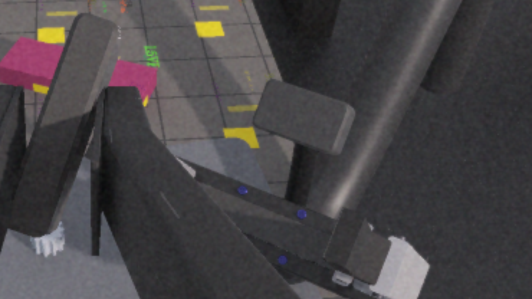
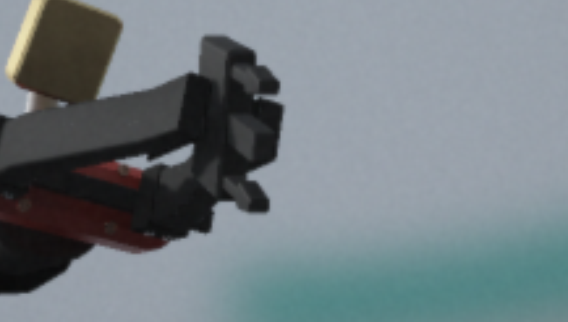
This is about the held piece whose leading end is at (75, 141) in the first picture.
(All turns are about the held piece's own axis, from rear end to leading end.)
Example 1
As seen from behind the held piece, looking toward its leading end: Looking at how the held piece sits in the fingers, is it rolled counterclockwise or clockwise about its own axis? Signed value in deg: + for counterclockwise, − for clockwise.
-19
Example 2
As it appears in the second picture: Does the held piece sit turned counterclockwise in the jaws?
yes
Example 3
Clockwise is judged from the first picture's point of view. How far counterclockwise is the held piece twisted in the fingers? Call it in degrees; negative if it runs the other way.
-19
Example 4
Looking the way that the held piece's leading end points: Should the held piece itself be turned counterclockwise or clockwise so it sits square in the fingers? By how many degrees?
counterclockwise, 19°
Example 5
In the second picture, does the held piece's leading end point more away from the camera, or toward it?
toward
